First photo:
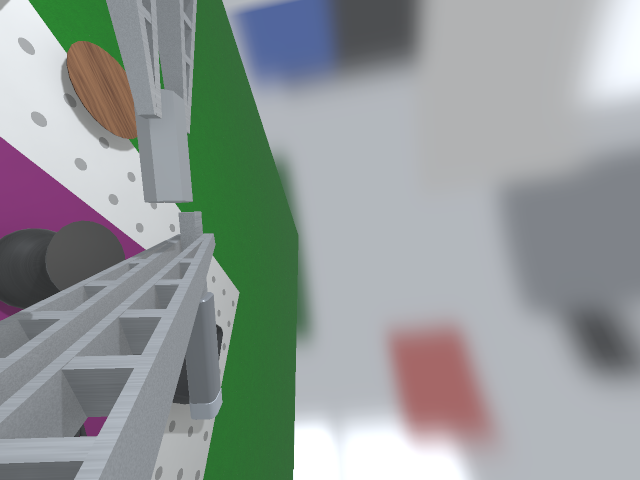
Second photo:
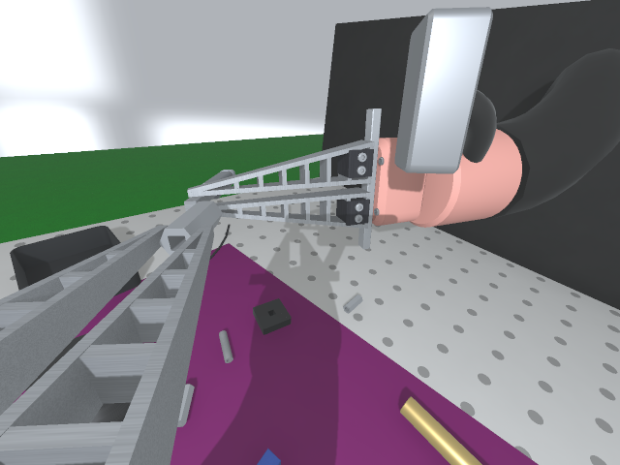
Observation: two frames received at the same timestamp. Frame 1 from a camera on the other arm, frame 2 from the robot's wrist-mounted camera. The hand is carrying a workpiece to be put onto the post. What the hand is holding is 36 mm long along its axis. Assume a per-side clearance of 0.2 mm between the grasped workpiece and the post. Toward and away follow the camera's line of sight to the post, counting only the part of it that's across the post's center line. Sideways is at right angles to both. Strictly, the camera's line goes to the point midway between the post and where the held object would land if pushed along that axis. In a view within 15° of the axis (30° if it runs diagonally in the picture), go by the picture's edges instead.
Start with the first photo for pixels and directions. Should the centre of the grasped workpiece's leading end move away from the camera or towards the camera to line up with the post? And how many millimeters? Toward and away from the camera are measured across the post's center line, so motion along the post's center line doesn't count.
Away, 8.0 mm
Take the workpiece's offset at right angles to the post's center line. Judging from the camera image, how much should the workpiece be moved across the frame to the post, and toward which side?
6.4 mm toward the right
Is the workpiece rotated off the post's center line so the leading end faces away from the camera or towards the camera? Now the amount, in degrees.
Towards, 3°
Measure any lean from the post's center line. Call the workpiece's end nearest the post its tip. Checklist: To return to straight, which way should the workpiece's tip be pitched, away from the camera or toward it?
The tip should be pitched 3° away from the camera.
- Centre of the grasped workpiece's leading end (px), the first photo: (169, 202)
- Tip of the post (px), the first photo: (190, 212)
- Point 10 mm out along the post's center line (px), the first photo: (187, 186)
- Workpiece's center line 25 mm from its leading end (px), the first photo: (162, 128)
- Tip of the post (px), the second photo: (191, 207)
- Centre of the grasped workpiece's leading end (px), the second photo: (208, 212)
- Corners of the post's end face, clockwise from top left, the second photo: (183, 201), (196, 201), (198, 212), (186, 213)
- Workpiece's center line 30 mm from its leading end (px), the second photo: (183, 237)
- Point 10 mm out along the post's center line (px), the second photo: (183, 213)
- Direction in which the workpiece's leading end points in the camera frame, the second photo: [-0.02, -0.41, 0.91]
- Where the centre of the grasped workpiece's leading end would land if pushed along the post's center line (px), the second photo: (210, 210)
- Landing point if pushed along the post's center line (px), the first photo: (170, 213)
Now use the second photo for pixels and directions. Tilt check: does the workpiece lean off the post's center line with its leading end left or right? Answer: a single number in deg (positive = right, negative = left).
+3
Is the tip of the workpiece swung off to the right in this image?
Yes.
